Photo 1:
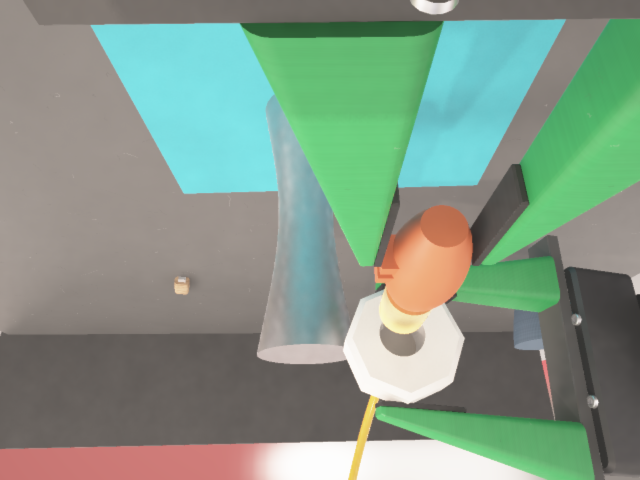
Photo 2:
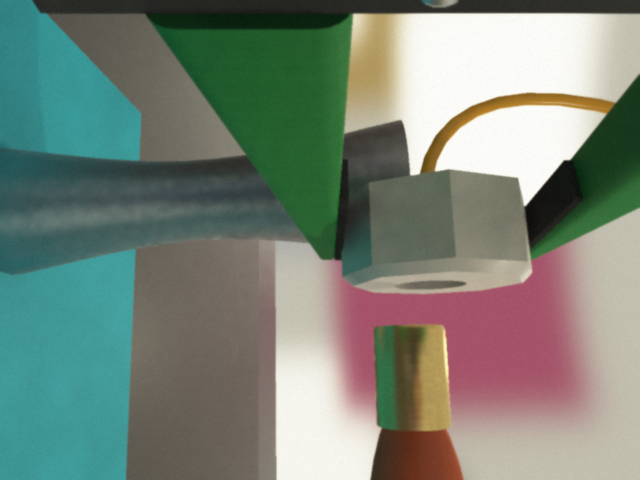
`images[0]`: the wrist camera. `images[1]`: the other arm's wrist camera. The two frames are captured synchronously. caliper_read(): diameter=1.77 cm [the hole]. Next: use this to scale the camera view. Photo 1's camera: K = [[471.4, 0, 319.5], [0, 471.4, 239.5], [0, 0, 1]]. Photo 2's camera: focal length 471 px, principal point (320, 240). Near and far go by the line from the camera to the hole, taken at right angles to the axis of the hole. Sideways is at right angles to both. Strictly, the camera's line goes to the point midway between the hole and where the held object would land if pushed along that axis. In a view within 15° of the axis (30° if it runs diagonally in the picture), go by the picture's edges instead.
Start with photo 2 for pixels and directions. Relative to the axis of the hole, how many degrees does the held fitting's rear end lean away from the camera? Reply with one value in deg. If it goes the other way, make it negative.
0
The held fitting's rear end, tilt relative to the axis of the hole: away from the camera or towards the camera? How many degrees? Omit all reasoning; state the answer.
0°
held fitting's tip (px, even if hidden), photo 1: (402, 311)
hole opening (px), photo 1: (402, 333)
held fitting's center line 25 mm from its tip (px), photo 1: (413, 287)
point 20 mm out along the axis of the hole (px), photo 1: (411, 318)
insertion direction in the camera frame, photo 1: [0.00, 0.44, 0.90]
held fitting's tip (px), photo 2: (408, 326)
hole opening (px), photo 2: (429, 285)
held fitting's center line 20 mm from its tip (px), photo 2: (412, 411)
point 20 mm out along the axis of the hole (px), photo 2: (435, 368)
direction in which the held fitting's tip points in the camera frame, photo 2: [-0.01, -0.97, 0.22]
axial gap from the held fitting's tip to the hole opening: 9.9 mm
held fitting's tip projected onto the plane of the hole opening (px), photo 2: (406, 286)
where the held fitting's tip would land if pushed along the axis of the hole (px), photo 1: (398, 319)
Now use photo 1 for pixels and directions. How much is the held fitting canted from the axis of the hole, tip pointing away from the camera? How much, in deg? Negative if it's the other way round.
0
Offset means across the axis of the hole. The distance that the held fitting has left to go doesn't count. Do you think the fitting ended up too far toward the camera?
No
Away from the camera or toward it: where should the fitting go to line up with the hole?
Toward it
